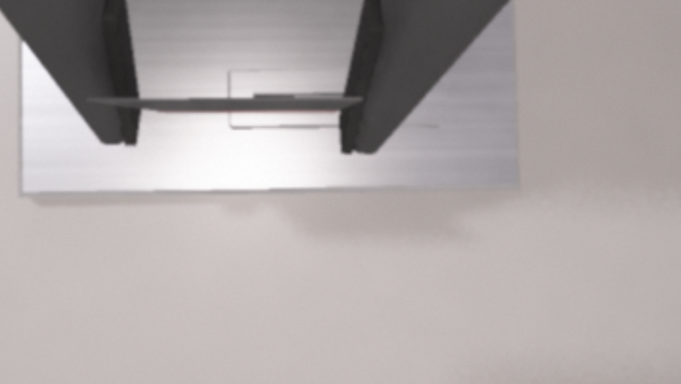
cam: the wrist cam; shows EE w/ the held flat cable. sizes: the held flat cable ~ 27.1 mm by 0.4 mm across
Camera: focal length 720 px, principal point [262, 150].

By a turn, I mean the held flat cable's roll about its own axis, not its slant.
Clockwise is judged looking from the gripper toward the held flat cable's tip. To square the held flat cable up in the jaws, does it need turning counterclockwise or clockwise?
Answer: clockwise
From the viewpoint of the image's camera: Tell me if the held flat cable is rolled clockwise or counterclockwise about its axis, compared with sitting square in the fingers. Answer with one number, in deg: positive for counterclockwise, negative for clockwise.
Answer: 2.2
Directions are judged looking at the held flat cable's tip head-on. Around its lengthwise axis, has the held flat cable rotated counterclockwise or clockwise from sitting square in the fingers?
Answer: clockwise
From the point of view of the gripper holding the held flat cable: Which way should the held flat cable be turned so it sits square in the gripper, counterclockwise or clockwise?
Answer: clockwise
